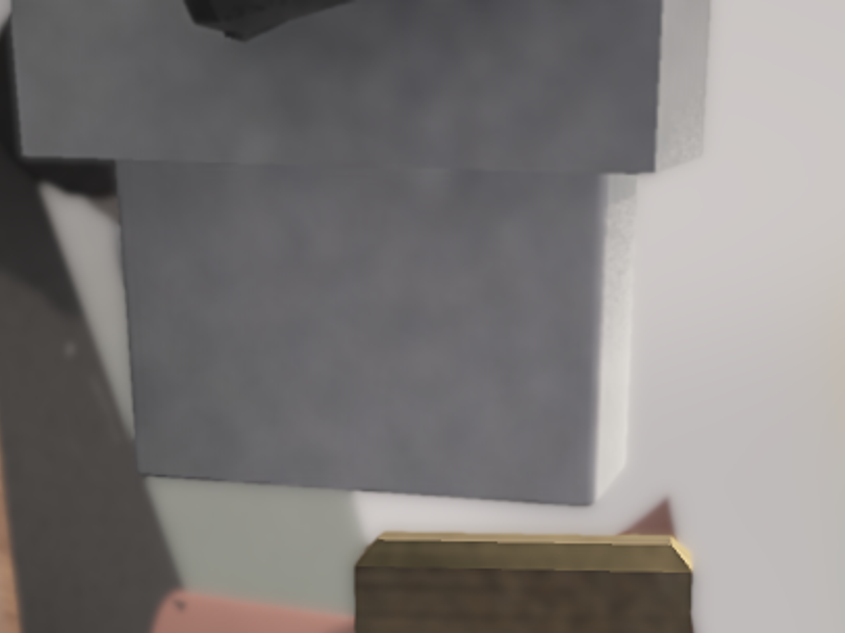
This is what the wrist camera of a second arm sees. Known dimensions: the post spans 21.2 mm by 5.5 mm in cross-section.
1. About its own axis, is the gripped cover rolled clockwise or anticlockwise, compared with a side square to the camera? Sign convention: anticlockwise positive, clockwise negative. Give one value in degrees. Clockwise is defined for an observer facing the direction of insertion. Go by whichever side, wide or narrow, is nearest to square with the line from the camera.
-17

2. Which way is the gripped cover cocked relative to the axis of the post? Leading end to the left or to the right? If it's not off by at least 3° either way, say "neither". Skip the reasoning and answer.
neither

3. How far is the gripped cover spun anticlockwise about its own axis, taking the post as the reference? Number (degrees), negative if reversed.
-9

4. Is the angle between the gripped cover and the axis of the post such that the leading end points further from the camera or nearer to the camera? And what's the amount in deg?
Further, 2°

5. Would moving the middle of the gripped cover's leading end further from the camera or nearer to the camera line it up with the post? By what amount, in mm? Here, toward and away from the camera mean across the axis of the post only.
Further, 7 mm

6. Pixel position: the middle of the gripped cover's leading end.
(385, 472)

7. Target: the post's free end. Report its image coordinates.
(525, 537)

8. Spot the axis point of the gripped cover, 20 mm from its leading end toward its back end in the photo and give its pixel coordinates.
(381, 104)

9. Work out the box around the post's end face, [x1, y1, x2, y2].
[377, 530, 671, 545]

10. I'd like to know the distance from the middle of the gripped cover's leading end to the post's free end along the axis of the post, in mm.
5 mm

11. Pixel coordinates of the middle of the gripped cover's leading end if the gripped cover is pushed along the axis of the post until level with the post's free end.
(387, 564)

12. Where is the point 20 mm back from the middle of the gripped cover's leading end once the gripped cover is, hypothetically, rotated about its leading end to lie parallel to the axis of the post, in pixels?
(377, 104)
